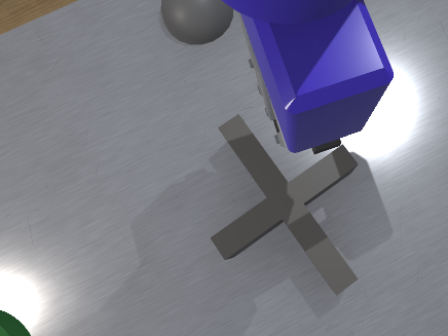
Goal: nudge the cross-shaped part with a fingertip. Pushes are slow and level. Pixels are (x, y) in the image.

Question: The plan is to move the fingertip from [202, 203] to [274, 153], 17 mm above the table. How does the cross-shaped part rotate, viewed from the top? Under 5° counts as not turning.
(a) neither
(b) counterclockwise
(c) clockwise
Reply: c
